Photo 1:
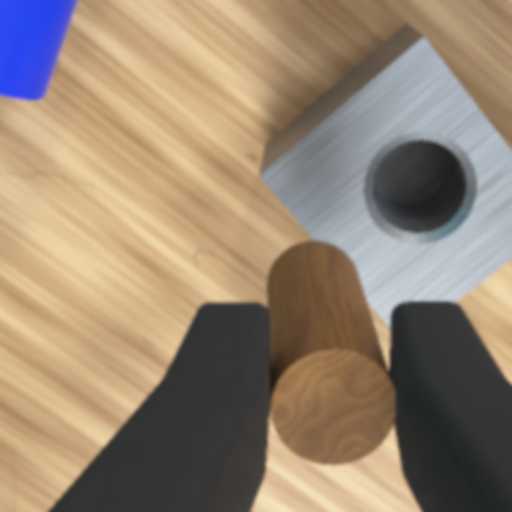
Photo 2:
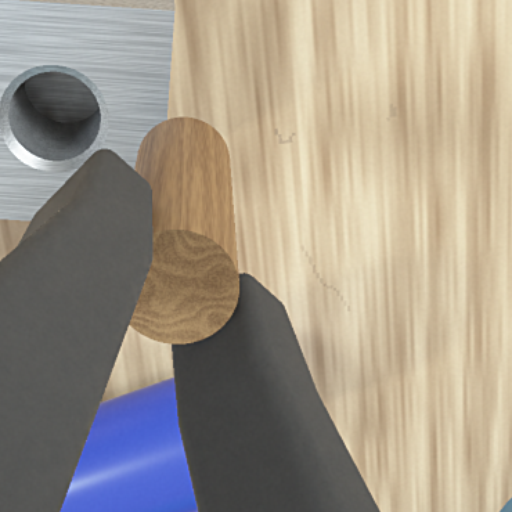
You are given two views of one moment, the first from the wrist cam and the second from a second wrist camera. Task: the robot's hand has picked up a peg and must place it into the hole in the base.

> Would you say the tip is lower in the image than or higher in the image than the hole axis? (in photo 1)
Lower

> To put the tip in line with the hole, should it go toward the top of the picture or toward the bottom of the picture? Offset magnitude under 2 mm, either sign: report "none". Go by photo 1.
Up

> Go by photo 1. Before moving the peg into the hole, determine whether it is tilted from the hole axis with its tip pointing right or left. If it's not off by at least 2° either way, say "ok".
Left

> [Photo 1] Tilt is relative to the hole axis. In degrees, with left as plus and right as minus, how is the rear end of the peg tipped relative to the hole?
-2°
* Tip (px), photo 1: (313, 286)
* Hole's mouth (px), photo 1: (420, 189)
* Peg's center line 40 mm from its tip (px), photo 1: (329, 382)
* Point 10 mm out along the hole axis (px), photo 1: (426, 202)
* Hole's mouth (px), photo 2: (53, 119)
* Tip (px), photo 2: (183, 162)
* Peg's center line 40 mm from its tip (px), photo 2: (177, 261)
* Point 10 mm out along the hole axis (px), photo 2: (47, 138)
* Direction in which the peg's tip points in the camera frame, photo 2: [0.04, -0.41, 0.91]
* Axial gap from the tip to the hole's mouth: 1.2 cm
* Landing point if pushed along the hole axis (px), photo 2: (182, 137)
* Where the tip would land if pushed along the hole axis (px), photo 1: (312, 263)
